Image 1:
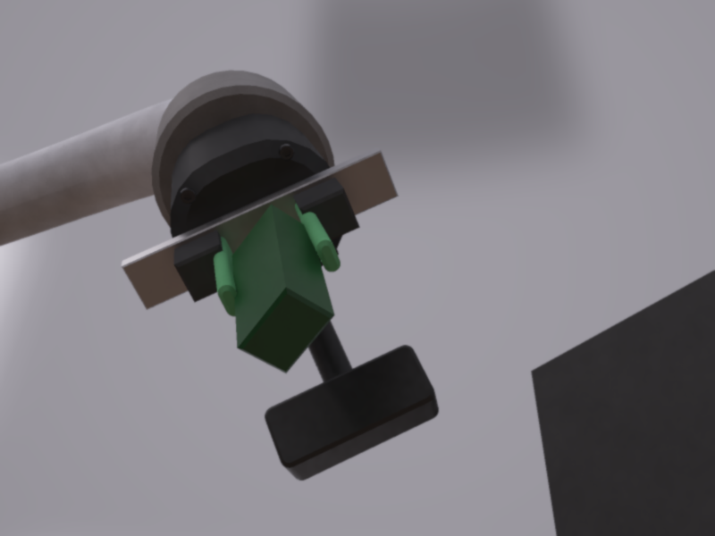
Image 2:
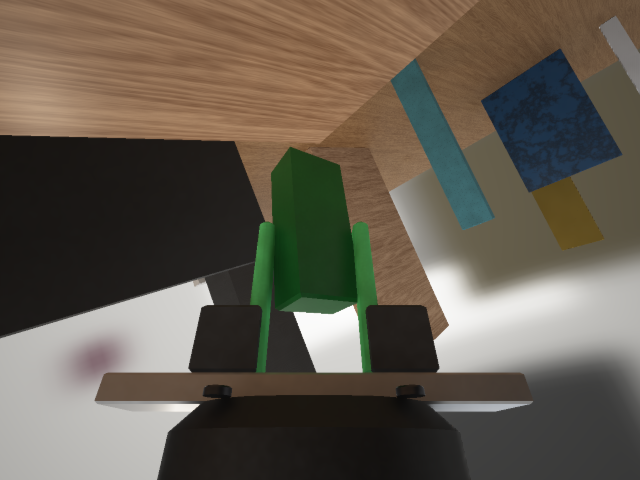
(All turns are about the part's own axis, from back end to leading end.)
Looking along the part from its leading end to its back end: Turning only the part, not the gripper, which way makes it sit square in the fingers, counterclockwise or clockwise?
Clockwise
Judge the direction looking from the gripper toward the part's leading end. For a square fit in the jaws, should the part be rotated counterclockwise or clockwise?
Counterclockwise
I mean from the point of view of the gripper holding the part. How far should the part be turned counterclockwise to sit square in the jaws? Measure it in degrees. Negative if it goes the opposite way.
32
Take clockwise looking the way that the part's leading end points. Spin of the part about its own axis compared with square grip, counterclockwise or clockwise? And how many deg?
32° clockwise
